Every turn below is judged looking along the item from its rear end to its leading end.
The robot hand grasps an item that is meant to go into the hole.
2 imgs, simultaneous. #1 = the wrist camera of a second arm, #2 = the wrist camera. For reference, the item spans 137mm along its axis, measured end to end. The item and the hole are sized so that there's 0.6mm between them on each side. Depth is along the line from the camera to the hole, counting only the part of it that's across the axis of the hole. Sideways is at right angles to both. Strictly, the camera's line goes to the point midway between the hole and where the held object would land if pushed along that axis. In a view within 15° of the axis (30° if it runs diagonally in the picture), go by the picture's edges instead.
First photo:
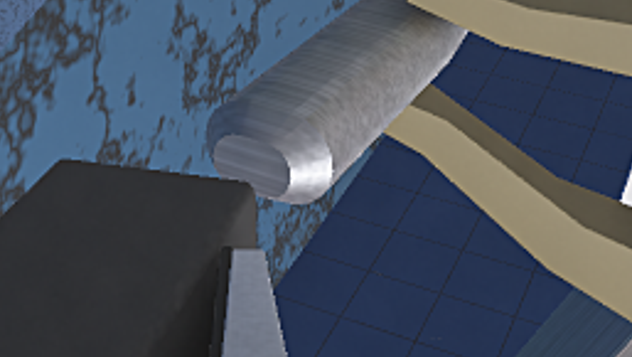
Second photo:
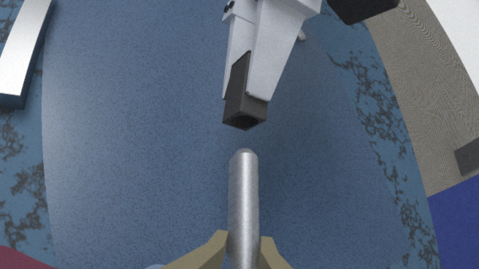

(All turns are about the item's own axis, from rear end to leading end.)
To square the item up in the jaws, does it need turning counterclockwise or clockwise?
Counterclockwise
